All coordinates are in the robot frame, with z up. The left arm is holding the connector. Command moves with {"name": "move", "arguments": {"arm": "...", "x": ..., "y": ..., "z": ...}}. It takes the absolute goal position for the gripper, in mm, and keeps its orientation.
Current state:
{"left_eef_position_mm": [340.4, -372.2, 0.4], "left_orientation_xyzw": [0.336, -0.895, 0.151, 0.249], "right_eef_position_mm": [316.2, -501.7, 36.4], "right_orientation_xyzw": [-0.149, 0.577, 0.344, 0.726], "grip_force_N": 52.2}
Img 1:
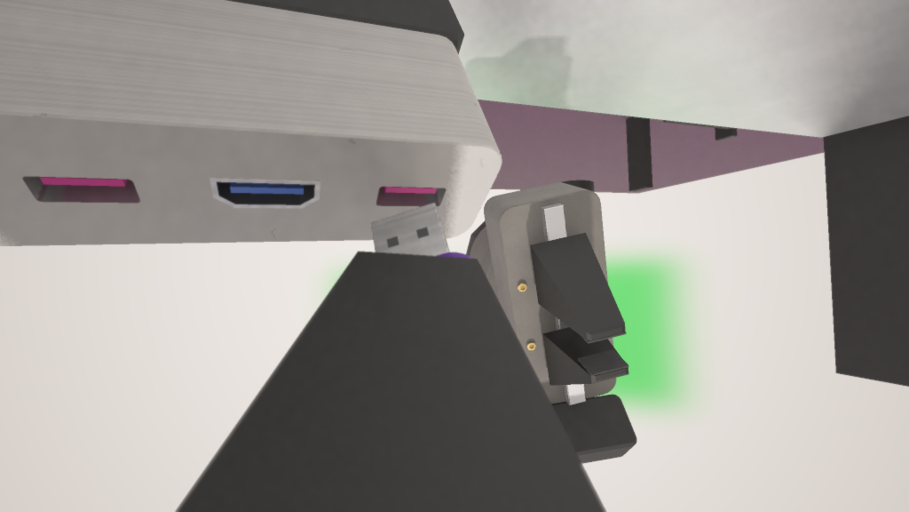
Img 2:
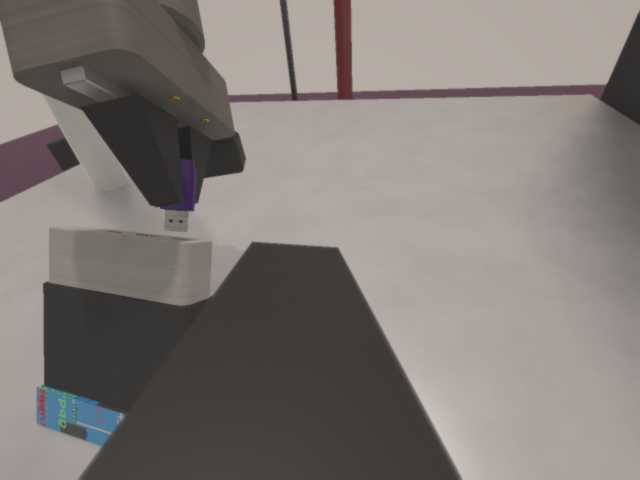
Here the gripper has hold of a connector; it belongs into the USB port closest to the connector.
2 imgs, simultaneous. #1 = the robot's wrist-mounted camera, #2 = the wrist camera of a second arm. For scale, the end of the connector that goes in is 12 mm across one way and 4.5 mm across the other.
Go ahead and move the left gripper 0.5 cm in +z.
{"name": "move", "arguments": {"arm": "left", "x": 340.4, "y": -372.2, "z": 5.4}}
